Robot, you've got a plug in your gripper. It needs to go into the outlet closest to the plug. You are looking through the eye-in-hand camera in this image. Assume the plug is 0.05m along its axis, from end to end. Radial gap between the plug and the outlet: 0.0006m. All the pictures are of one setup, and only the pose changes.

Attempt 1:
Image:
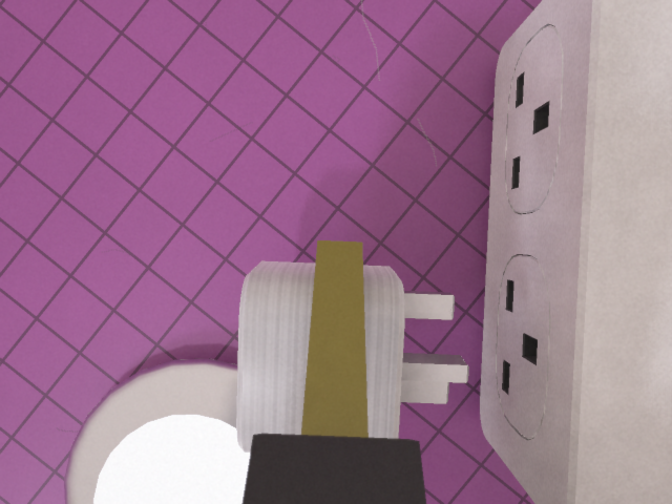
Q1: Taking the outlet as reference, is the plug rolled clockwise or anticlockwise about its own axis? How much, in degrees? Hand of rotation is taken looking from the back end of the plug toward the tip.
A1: 5° clockwise
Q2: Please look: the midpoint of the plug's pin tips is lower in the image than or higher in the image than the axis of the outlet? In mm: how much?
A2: 4.5 mm lower
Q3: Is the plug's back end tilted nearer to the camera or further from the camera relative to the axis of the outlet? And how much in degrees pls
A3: 0°
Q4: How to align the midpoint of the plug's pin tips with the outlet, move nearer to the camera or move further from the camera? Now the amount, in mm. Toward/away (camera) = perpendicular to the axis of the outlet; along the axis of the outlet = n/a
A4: 6.2 mm further
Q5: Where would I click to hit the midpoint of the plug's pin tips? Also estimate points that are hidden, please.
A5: (458, 358)
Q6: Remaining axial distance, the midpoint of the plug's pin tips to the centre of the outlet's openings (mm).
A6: 16.9 mm

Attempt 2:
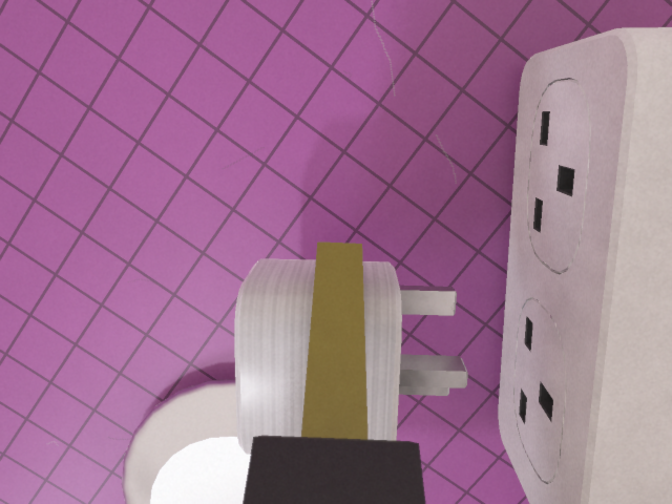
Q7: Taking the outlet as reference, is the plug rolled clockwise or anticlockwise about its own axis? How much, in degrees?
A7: 0°
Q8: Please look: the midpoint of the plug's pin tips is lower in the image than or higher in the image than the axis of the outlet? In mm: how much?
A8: 7.0 mm higher
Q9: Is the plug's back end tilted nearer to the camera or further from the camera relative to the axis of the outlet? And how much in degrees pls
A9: 1° nearer
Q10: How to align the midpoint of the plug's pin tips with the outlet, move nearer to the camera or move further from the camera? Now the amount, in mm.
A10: 15.7 mm further
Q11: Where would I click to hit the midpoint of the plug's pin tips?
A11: (458, 357)
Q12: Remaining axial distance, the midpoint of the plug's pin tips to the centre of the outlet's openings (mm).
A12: 22.8 mm

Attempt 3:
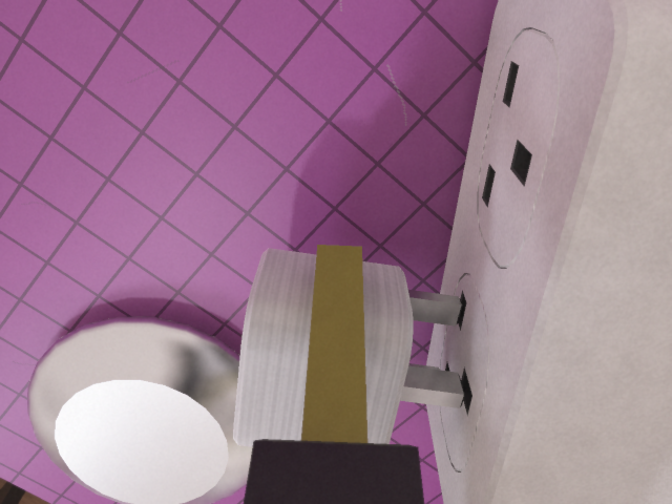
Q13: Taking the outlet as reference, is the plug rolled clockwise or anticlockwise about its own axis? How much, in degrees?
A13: 2° anticlockwise
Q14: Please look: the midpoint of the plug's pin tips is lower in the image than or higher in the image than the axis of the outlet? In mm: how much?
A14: 0.2 mm lower
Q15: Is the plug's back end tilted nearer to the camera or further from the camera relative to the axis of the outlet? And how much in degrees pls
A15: 2° nearer
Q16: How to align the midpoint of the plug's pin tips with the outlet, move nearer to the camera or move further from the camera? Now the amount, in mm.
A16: 0.5 mm nearer
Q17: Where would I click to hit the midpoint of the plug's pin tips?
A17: (455, 370)
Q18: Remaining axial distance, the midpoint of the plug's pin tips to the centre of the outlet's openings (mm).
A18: 1.1 mm

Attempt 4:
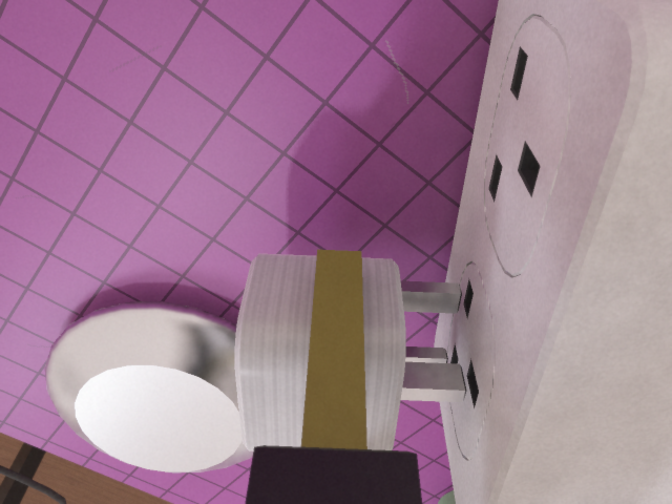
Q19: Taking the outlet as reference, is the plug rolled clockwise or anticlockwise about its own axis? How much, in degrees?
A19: 0°
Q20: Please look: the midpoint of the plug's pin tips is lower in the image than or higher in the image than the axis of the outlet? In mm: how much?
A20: 0.0 mm
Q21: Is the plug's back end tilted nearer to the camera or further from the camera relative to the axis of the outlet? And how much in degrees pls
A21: 0°
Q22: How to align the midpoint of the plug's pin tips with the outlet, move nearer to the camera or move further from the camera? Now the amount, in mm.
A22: 0.0 mm
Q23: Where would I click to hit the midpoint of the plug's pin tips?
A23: (458, 358)
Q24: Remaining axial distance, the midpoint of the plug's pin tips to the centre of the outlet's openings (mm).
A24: 2.2 mm

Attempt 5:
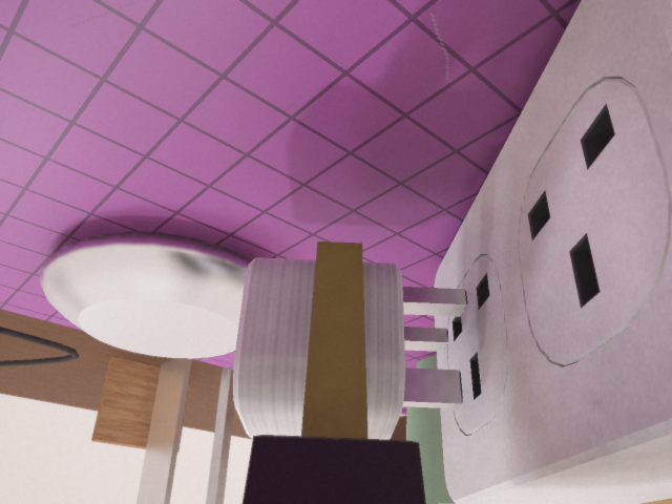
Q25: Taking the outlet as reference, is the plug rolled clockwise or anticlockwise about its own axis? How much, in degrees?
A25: 2° anticlockwise
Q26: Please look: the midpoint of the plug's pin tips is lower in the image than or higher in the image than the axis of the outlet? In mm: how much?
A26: 3.3 mm lower
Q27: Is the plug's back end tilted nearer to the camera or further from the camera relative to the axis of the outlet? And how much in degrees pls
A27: 4° further
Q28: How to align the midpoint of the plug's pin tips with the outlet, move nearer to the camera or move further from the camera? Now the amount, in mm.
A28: 1.3 mm further
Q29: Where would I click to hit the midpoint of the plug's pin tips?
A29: (458, 358)
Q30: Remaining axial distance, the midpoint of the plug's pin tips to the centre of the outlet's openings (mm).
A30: 3.9 mm

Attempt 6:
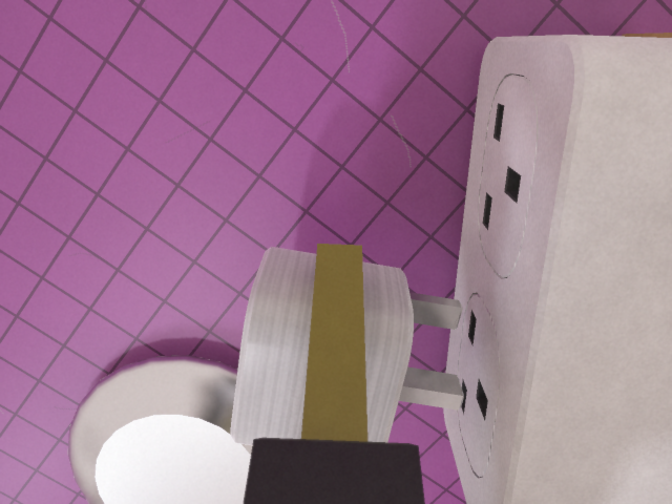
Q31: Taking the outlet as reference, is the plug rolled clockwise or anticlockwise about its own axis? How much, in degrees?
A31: 2° clockwise
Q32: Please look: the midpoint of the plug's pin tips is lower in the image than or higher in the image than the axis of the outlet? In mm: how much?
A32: 2.0 mm higher
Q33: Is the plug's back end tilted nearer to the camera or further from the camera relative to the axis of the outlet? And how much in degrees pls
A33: 4° nearer
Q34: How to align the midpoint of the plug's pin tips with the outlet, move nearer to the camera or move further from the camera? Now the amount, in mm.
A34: 12.1 mm further
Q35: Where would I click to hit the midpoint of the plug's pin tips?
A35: (454, 373)
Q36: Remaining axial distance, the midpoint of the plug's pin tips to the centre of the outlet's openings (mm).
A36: 8.0 mm

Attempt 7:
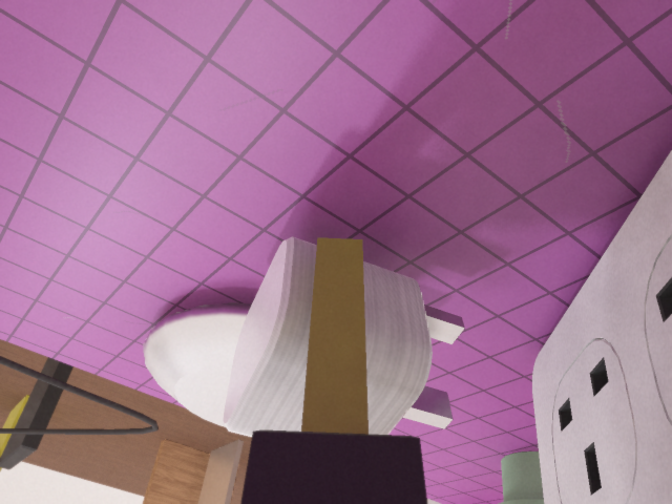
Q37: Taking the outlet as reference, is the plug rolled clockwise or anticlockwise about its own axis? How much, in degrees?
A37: 16° anticlockwise
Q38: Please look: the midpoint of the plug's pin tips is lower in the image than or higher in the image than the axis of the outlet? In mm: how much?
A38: 7.4 mm higher
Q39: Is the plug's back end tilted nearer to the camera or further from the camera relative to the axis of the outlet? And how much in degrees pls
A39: 20° nearer
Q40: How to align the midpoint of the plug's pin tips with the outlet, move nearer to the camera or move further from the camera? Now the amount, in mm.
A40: 9.1 mm nearer
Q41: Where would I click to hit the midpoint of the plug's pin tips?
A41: (442, 386)
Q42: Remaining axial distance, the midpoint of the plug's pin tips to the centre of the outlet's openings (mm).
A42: 32.5 mm

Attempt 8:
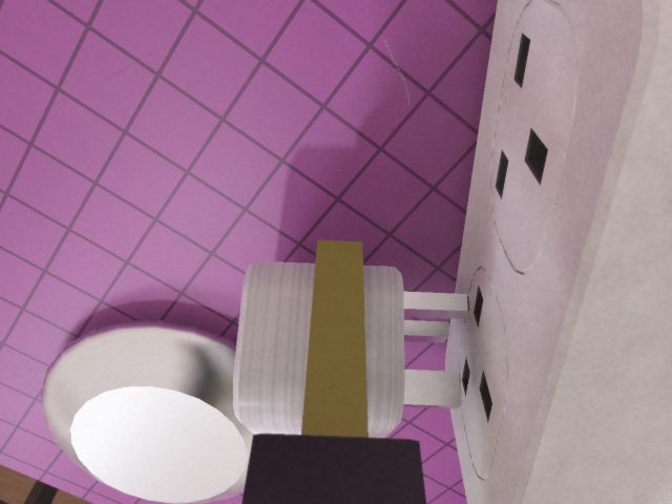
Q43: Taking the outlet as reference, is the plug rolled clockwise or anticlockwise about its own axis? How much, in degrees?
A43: 34° clockwise
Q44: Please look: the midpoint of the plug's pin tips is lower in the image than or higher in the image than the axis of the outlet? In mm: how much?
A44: 2.7 mm higher
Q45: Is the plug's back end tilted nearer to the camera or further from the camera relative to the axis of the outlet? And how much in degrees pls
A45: 2° nearer
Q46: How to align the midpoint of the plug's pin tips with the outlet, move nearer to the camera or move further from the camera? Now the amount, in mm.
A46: 8.0 mm nearer
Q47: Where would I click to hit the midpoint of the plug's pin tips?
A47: (458, 358)
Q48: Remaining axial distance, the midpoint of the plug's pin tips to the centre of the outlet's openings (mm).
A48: 3.1 mm
